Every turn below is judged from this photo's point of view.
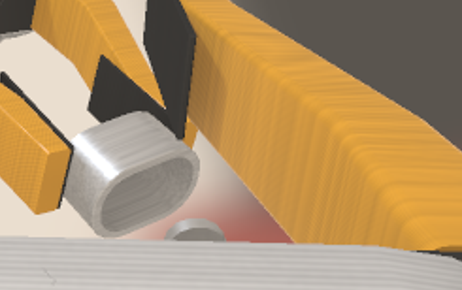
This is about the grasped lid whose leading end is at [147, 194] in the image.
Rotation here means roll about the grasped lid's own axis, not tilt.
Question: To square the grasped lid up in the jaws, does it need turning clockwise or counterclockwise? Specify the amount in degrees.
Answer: Clockwise, 10 degrees

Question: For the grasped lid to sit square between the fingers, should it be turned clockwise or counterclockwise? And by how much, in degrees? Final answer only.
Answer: Clockwise, 10 degrees
